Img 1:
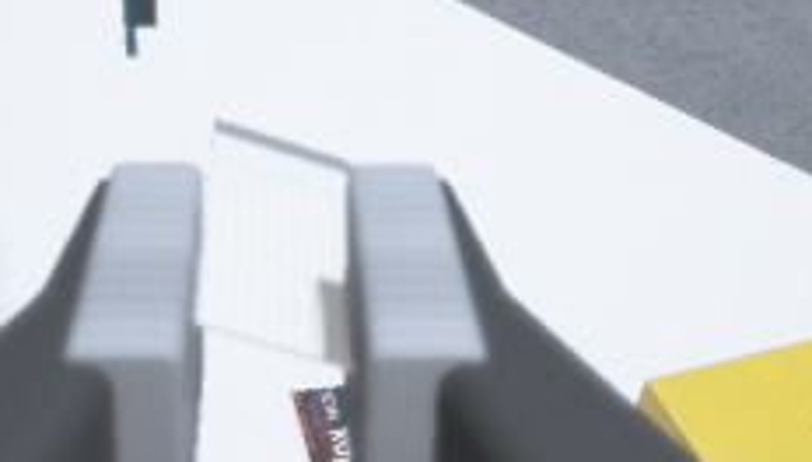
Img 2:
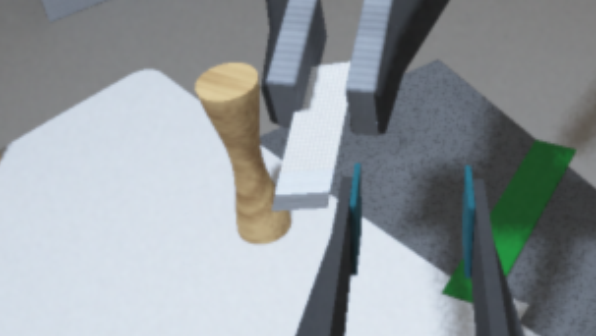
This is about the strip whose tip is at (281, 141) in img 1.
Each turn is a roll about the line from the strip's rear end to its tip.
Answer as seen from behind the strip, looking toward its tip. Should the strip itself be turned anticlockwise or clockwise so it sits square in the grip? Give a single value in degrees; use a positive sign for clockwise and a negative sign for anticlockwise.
-19
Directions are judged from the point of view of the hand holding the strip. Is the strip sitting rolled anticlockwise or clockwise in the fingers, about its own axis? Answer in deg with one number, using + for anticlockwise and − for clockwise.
-19
